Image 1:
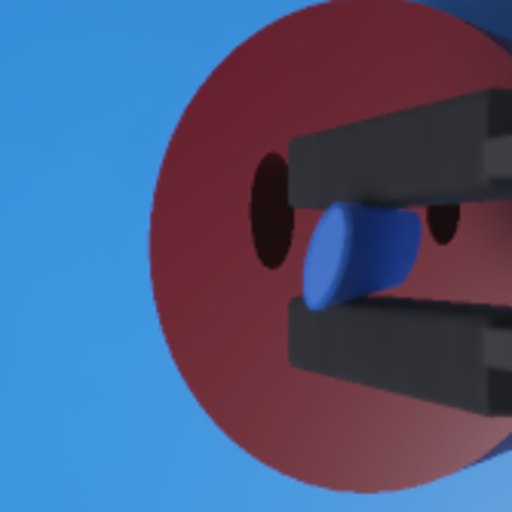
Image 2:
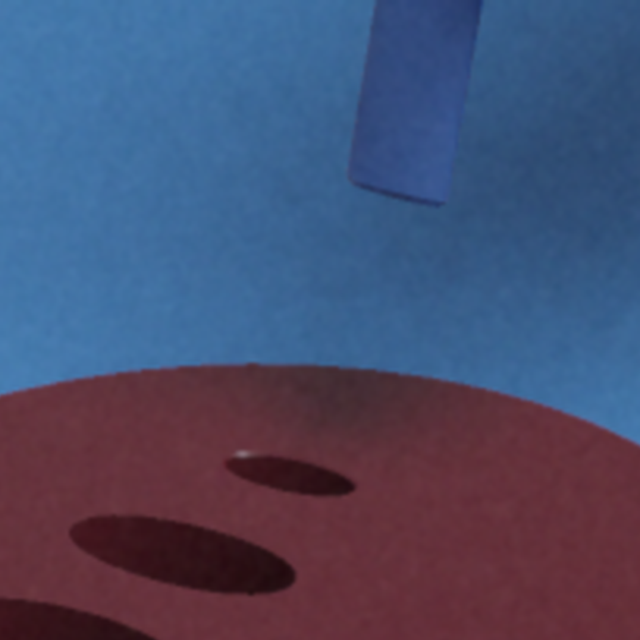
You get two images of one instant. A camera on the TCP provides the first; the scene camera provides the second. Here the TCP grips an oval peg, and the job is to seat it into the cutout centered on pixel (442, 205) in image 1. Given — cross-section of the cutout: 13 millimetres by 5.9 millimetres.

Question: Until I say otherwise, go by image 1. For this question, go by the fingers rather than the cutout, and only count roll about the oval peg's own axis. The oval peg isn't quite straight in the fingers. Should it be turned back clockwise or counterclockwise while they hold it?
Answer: It should be turned back counterclockwise, 16 degrees.
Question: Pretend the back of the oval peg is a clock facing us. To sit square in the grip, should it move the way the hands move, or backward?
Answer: It should move backward, 16°.
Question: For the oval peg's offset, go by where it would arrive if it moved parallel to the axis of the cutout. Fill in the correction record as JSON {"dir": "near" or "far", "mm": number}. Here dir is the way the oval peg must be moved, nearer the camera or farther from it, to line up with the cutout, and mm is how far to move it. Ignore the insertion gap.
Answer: {"dir": "far", "mm": 5.9}
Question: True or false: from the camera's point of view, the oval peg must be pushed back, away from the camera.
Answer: True
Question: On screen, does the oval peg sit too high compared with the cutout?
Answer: No
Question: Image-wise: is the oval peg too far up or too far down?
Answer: Too far down
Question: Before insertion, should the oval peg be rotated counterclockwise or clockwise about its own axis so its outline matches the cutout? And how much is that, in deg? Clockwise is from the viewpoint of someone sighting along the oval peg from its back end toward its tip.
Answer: counterclockwise, 16 degrees
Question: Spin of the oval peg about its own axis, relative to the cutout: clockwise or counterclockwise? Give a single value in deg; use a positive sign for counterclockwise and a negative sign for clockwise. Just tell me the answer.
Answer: -16
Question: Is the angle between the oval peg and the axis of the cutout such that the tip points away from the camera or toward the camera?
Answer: away
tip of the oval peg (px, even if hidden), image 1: (404, 249)
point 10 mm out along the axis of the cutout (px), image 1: (416, 203)
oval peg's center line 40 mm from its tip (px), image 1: (343, 254)
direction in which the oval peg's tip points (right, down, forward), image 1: [0.35, -0.02, 0.94]
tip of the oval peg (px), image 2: (395, 195)
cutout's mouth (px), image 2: (289, 473)
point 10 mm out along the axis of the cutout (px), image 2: (287, 369)
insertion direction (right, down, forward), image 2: [0.06, 0.85, 0.53]
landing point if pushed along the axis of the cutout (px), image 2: (393, 467)
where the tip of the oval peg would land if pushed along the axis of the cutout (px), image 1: (474, 249)
